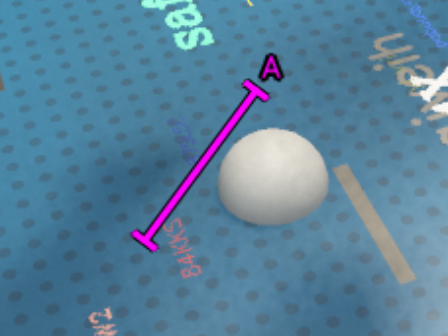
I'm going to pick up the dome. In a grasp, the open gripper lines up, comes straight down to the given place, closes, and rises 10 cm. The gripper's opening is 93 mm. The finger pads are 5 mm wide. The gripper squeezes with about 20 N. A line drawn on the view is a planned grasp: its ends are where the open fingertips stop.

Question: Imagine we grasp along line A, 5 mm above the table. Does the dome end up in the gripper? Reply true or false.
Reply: false
